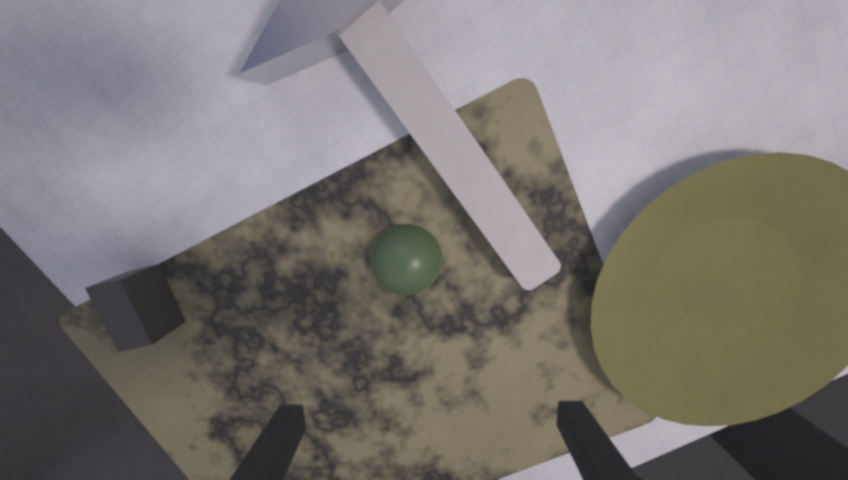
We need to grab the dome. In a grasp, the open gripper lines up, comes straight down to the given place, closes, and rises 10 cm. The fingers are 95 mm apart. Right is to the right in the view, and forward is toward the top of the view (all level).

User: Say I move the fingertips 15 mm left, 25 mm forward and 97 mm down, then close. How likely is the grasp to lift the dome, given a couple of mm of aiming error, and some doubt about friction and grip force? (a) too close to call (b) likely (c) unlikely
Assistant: c

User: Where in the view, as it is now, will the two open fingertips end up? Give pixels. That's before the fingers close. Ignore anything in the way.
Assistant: [331, 268] and [479, 265]

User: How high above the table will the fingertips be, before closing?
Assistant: 25 mm

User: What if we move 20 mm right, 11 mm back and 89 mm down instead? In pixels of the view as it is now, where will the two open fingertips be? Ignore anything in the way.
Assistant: [386, 325] and [533, 323]
